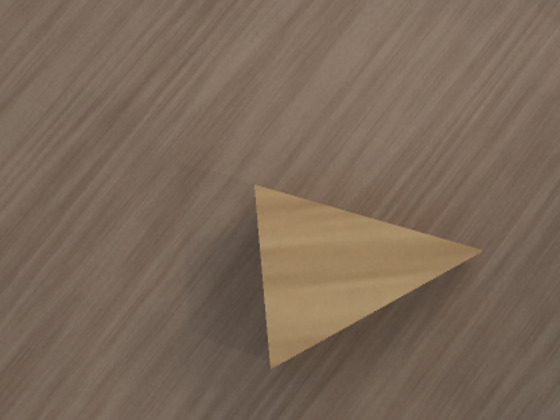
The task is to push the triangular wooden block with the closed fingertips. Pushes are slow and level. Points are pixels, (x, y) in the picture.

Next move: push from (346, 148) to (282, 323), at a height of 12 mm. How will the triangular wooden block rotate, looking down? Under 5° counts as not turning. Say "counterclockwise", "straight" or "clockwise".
counterclockwise
